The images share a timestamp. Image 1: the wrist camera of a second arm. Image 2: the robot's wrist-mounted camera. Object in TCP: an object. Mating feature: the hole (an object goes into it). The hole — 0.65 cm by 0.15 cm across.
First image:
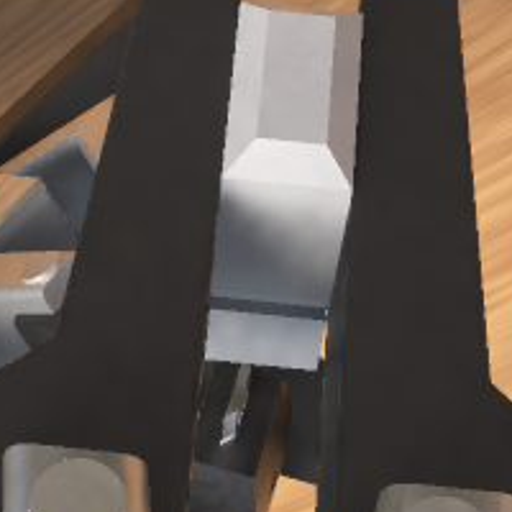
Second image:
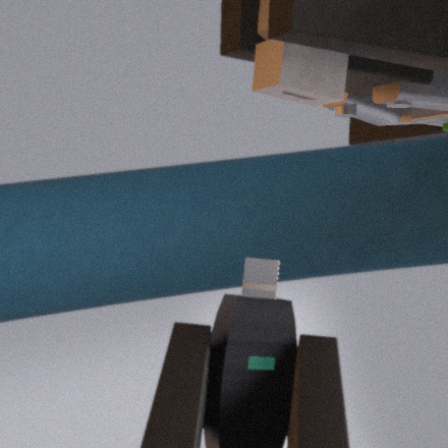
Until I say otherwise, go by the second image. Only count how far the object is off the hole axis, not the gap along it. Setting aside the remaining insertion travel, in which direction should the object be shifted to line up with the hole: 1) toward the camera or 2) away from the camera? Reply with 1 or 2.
2
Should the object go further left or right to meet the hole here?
right
